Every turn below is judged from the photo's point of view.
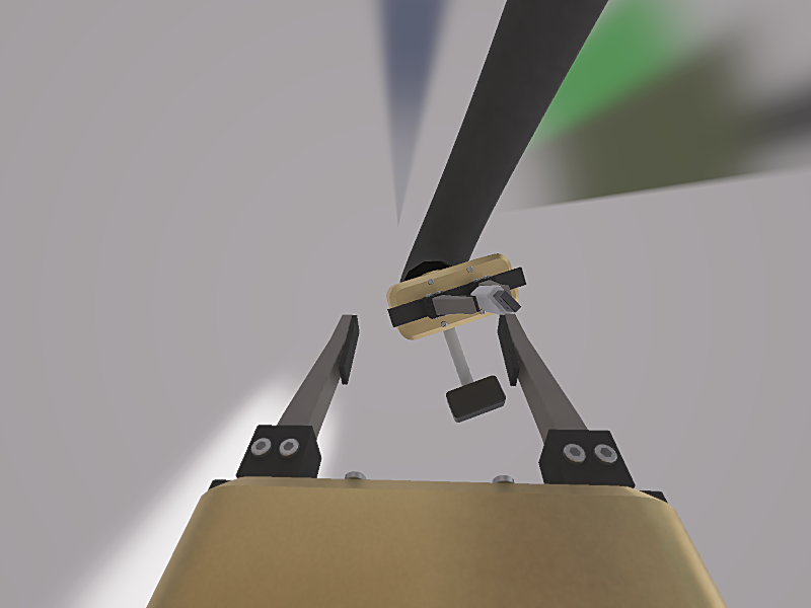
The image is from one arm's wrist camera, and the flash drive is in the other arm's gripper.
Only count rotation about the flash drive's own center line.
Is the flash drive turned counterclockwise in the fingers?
yes
